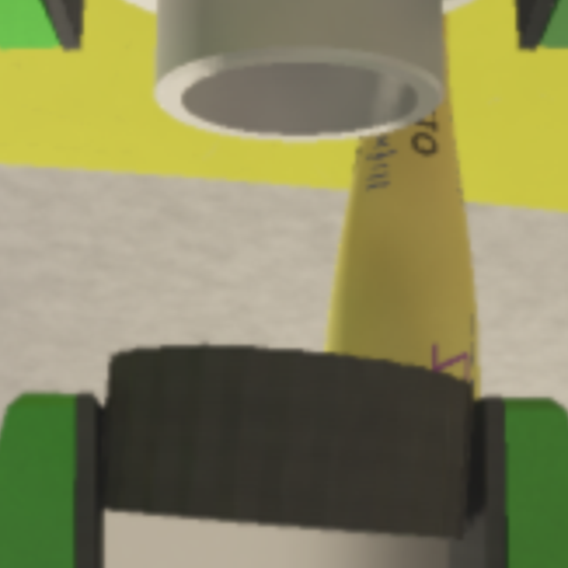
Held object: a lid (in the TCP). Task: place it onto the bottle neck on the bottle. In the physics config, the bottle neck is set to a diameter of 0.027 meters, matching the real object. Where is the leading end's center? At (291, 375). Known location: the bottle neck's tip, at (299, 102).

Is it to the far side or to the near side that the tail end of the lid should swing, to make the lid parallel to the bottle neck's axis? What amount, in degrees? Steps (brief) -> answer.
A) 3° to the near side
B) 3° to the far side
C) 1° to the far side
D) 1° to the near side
If it were straight, the lid would be seen about 84° from end-on
It's seen about 83° from end-on
Its tail end leans 84 - 83 = 1° to the near side, so its leading end points to the far side
So: C
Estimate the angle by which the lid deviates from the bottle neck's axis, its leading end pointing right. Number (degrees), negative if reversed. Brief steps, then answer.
Leading end at (291, 375)
10 mm back along its center line: (282, 483)
If it were straight, that would be at (291, 483)
The difference has a component of 8.9 px left
At about 10.88 px/mm, that's 8.9 / 10.88 = 0.8 mm
Its tail end leans asin(0.8 / 10) = 5° that way, so its leading end points right
So: 5
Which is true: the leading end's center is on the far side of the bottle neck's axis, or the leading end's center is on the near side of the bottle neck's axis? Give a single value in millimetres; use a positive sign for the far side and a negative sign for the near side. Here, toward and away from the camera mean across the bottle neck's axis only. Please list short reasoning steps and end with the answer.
Leading end at (291, 375), bottle neck at (299, 102)
Gap along the axis ≈ 25.1 mm
Pushed straight on, it lands at (291, 114)
Its miss has a component of 12.2 px to the far side
Scale that way ≈ 3.19 px/mm
Offset = 12.2 / 3.19 = 3.8 mm
So: 3.8
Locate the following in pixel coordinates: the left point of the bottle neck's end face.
(161, 103)
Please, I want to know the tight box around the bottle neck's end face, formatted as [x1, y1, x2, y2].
[160, 55, 439, 140]
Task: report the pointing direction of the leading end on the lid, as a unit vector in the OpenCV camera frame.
[0.08, -0.99, 0.11]
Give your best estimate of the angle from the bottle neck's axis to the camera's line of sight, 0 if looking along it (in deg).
72°
